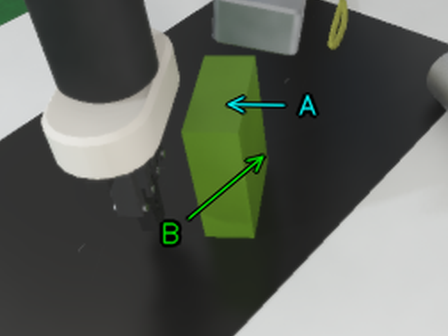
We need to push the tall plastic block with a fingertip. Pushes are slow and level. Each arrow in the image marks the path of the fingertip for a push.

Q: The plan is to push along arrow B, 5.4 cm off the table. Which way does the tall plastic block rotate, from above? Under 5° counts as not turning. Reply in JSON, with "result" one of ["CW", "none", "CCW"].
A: {"result": "CCW"}
